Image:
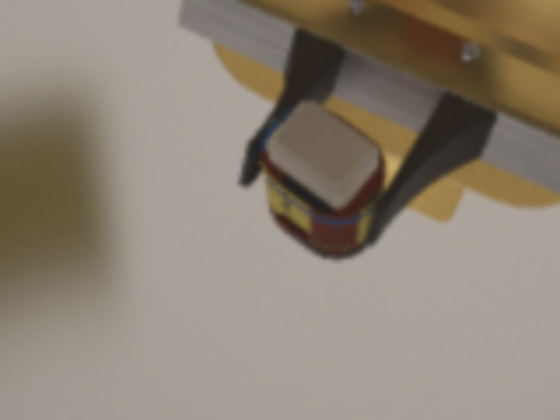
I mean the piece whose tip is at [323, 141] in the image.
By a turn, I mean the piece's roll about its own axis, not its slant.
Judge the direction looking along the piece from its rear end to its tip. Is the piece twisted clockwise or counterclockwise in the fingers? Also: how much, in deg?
counterclockwise, 12°

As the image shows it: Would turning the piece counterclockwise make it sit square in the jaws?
yes

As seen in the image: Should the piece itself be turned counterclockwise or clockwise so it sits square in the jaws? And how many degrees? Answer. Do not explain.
counterclockwise, 12°

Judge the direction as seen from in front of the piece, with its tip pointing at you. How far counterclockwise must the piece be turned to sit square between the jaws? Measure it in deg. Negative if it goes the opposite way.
12
